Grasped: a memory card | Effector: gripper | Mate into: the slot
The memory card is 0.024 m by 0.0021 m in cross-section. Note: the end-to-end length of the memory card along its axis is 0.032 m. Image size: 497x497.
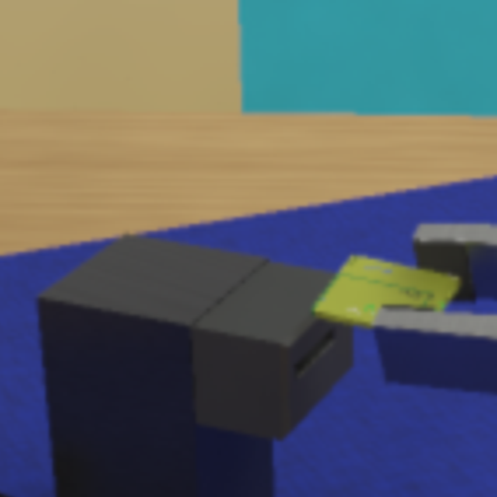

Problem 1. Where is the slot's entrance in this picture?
[315, 352]
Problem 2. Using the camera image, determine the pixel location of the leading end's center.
[332, 284]
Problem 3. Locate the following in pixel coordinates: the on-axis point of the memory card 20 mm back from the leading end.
[400, 299]
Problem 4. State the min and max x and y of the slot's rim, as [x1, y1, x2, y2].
[295, 327, 334, 378]
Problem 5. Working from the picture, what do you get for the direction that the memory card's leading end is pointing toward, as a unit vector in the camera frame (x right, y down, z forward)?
[-0.91, -0.24, 0.33]
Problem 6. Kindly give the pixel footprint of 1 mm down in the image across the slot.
3.8
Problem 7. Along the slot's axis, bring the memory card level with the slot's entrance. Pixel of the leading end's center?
[320, 282]
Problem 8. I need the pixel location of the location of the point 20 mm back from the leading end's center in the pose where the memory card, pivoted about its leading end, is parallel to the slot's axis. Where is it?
[403, 297]
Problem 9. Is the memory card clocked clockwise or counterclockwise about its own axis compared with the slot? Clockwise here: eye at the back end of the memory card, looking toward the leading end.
counterclockwise
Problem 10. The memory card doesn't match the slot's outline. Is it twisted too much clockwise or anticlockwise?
anticlockwise
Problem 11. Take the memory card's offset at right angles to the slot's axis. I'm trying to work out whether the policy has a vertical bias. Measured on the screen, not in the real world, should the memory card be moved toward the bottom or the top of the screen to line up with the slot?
Bottom
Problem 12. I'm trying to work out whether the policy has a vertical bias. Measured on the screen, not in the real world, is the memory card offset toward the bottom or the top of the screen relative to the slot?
Top
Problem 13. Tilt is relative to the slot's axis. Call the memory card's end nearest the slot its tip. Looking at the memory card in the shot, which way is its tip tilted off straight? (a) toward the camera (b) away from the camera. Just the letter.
b
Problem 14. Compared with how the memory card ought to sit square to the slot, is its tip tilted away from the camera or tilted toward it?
Away from the camera
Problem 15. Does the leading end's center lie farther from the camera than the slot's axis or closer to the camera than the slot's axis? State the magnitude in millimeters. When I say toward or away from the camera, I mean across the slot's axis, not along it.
Can't tell exactly from this view: somewhere between 15 mm closer and 3 mm closer. A closer look or another angle would help.
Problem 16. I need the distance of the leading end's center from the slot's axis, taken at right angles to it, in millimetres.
19
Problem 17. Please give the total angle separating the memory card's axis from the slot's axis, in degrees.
5
